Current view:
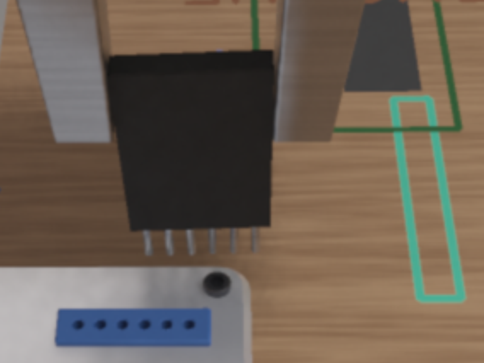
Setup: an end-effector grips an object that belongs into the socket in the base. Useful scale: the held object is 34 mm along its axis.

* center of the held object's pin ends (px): x=202, y=251
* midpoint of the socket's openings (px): x=133, y=323
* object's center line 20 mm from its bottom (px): x=195, y=148
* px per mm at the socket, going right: 6.4
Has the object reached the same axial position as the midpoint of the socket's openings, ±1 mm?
yes
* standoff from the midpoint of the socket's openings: 0.5 mm
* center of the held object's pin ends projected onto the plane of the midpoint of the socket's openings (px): x=202, y=253
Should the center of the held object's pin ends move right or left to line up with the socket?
left
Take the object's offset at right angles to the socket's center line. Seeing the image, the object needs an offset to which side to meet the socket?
The left
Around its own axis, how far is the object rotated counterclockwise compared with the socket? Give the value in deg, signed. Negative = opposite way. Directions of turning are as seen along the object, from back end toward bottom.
0
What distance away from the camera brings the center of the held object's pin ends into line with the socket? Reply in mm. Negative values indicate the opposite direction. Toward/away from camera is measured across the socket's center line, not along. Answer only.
-13.8
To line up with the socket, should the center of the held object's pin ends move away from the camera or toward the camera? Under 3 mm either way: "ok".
toward
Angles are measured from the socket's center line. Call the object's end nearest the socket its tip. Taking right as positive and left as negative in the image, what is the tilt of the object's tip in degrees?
2°
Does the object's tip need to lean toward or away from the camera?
It needs to lean away from the camera.
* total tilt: 2 degrees
